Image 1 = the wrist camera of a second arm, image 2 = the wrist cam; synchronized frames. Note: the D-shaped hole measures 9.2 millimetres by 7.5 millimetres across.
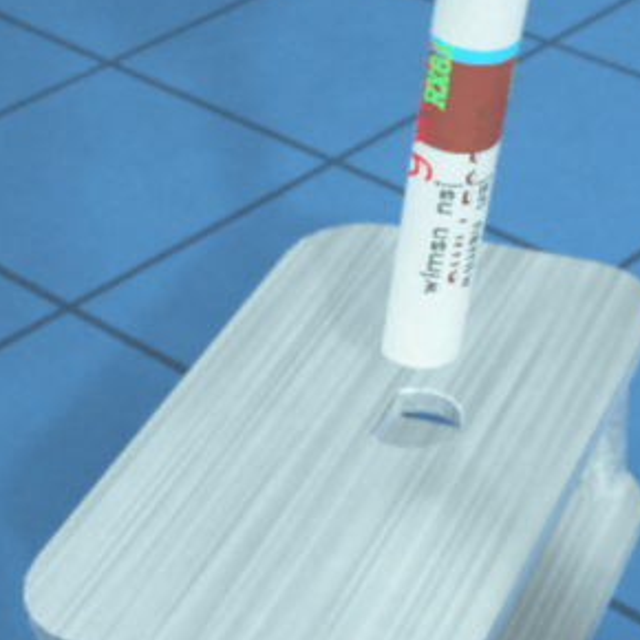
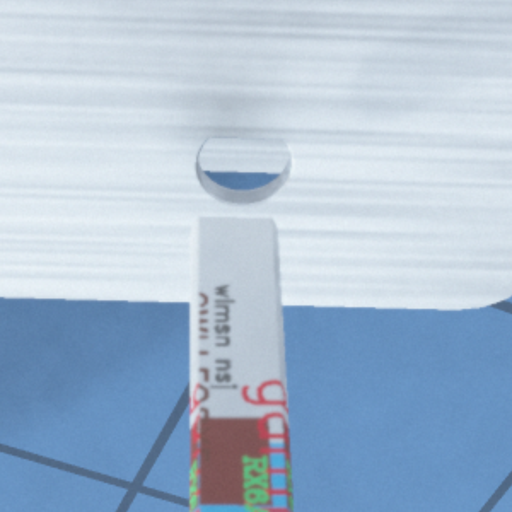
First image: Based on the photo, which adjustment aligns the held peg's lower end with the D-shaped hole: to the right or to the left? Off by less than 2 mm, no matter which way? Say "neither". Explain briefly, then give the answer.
Leading end at (416, 341), D-shaped hole at (413, 417)
Gap along the axis ≈ 9.9 mm
Pushed straight in, it lands at (420, 428)
Its miss has a component of 6.1 px to the right
Scale that way ≈ 10.42 px/mm
Offset = 6.1 / 10.42 = 0.6 mm
Answer: neither
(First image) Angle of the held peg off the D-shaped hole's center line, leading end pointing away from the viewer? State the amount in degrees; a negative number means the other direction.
5
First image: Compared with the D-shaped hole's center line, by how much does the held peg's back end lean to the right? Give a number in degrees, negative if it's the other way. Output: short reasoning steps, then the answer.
Leading end at (416, 341)
30 mm back along its center line: (466, 52)
If it were straight, that would be at (402, 36)
The difference has a component of 62.7 px to the right
At about 12.31 px/mm, that's 62.7 / 12.31 = 5.1 mm
Its back end leans asin(5.1 / 30) = 10° that way, so its leading end points to the left
Answer: 10
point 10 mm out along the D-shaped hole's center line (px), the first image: (409, 331)
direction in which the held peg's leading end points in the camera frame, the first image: [-0.16, 0.69, 0.70]
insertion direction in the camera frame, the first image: [0.01, 0.75, 0.66]
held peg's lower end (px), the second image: (234, 232)
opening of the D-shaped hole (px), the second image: (244, 165)
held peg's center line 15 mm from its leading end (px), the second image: (237, 358)
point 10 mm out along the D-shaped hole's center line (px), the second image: (249, 223)
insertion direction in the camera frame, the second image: [0.00, -0.62, 0.78]
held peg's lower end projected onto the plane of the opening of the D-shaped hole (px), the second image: (230, 175)
